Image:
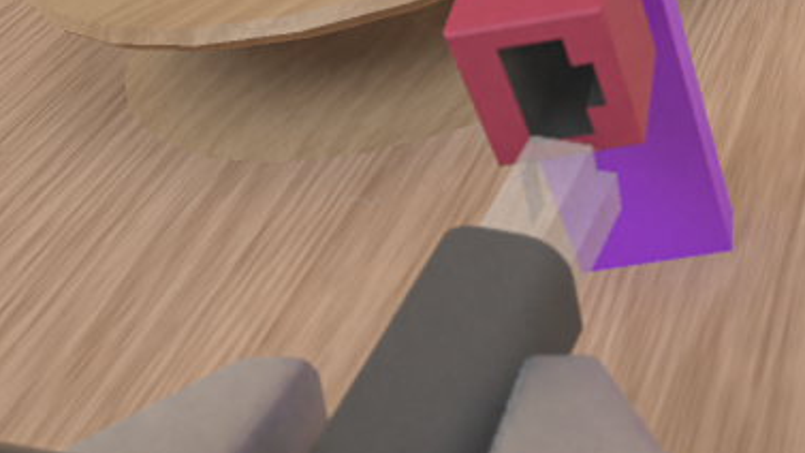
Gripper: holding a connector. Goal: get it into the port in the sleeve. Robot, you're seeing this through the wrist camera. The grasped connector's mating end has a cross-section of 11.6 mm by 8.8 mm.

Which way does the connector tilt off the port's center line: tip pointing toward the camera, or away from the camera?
Toward
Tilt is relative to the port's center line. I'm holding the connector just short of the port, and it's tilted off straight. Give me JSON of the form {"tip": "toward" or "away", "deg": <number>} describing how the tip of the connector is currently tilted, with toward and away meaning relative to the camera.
{"tip": "toward", "deg": 10}
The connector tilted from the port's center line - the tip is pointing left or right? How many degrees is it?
13° right
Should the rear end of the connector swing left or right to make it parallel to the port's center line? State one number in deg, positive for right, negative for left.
13
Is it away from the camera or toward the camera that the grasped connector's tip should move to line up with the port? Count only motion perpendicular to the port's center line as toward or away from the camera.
Toward
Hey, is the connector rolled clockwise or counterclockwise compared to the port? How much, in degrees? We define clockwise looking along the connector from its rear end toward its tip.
11° clockwise
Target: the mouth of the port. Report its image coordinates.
(547, 92)
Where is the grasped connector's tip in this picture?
(570, 181)
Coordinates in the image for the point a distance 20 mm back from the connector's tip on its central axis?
(494, 320)
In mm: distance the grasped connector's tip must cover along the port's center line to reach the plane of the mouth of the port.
3.5 mm
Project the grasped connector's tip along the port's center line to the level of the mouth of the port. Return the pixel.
(574, 161)
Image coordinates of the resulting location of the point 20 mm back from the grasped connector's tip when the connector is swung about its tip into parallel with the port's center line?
(545, 311)
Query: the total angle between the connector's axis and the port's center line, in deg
16
